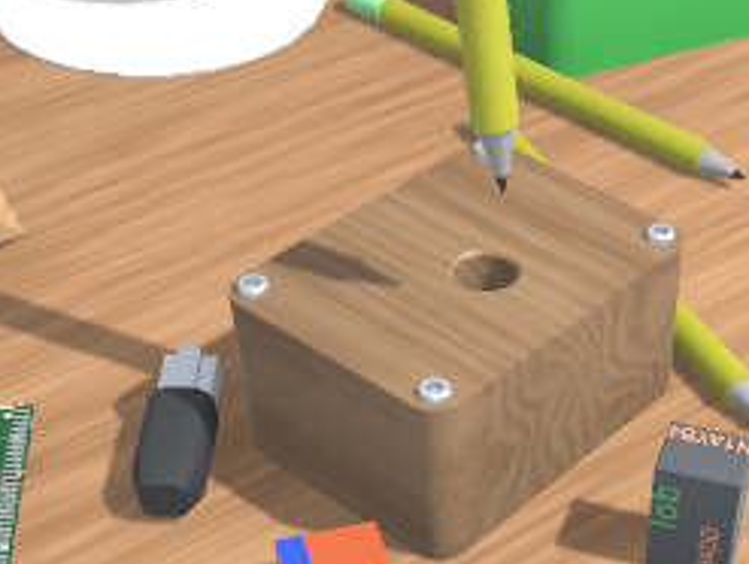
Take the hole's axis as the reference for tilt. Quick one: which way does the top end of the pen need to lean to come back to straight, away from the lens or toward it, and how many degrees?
Toward the lens, 7°
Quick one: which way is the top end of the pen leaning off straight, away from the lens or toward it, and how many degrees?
Away from the lens, 7°
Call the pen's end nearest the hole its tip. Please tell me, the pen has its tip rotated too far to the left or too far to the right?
Too far to the right.
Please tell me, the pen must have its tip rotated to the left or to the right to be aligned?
To the left.
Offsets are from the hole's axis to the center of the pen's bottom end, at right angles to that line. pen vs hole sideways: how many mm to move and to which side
3.6 mm, left
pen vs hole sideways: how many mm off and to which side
3.6 mm, right
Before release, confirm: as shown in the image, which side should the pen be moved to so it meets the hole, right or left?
Left
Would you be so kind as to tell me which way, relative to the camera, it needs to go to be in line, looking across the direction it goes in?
Away from the camera
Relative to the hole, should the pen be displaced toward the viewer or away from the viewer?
Away from the viewer
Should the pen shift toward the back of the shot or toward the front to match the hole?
Toward the back
